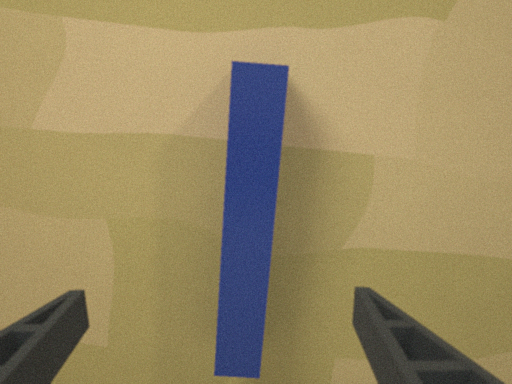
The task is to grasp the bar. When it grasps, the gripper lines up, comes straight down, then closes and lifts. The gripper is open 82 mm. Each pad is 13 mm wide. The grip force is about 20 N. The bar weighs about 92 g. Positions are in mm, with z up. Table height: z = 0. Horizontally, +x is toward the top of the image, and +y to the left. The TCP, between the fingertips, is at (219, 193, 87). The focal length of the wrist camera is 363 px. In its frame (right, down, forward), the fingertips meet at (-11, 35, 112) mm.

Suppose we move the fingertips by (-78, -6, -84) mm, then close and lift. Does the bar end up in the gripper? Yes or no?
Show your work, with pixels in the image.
Open fingertips: (175, 345) and (315, 343)
Their height above the table: 4 mm
Way in: clear.
The fingers overlap it by 23 mm from their tips.
Width at the pads: 24 mm
Once gripped, the pads press on it head-on.
Weight: about 92 g
Center of mass: (247, 228), 76 mm horizontally from the middle of where it's gripped
The pads can hold that.
Answer: Yes

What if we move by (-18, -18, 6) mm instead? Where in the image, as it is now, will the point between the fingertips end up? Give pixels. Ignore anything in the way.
(280, 369)
